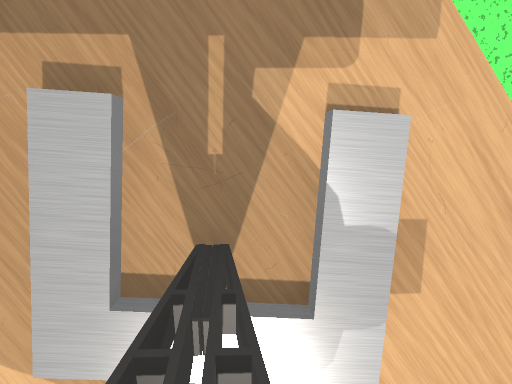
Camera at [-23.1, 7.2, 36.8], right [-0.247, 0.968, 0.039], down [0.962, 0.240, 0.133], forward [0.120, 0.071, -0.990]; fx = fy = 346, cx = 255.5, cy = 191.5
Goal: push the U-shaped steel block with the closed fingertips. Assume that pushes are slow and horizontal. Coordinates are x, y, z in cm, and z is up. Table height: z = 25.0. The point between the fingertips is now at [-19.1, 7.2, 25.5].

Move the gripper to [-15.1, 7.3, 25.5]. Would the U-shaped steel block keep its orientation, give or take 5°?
Yes
